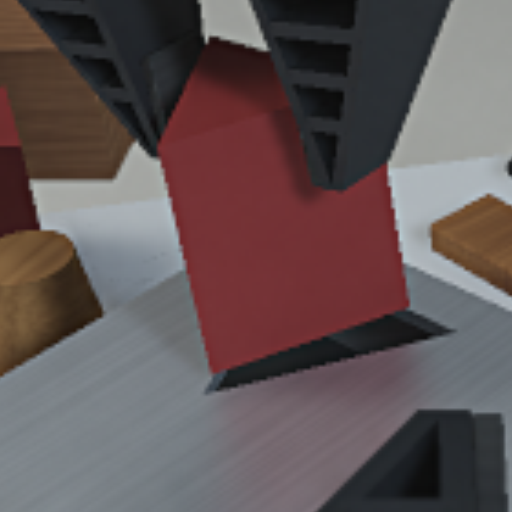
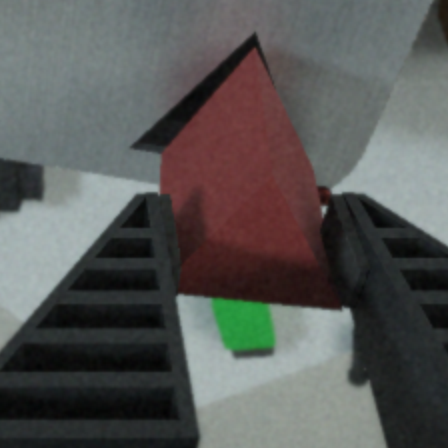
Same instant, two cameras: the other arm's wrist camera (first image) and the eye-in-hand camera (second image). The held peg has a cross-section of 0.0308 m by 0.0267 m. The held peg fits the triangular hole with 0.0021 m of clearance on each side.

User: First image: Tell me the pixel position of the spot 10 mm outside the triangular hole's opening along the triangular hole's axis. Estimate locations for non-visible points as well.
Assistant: (305, 267)

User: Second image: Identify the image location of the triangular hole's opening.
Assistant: (228, 123)

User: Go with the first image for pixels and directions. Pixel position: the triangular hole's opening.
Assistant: (314, 323)

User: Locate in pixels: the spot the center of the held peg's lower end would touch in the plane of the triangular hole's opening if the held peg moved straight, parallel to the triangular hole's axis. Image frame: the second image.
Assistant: (241, 117)

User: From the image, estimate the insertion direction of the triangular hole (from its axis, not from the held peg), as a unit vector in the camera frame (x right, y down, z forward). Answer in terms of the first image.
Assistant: [0.10, 0.85, 0.52]

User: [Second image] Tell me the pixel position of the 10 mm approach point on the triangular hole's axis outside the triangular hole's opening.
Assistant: (229, 153)

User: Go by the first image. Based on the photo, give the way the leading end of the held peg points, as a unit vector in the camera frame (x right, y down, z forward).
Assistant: [0.13, 0.83, 0.54]

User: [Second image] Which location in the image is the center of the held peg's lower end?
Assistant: (242, 125)

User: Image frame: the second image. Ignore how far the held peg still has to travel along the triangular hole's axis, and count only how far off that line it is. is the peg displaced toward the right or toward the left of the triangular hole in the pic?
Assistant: toward the right

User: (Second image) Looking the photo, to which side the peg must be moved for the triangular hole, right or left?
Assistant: Left

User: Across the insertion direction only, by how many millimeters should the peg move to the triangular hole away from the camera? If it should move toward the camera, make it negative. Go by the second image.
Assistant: +1.3 mm

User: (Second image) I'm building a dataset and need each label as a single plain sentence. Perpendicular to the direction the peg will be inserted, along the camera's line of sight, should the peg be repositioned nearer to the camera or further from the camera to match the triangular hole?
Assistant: It should be repositioned further from the camera.

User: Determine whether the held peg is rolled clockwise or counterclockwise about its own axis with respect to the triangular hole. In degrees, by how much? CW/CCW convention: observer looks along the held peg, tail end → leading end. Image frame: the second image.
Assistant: Counterclockwise, 6°

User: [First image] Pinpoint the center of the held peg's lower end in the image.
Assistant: (292, 309)

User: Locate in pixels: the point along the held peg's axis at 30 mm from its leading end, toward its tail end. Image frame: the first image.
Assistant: (257, 137)

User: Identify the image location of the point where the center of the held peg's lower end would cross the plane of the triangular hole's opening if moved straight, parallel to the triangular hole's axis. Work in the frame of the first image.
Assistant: (295, 324)

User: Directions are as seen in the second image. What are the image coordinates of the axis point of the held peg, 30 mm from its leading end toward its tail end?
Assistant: (251, 227)

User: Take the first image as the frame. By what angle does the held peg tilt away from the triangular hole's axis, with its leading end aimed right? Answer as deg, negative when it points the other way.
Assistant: 2

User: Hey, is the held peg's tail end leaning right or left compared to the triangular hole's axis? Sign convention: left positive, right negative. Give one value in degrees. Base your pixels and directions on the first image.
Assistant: 2

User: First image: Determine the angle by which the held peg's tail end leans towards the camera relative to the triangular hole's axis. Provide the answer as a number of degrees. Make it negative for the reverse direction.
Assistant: 1
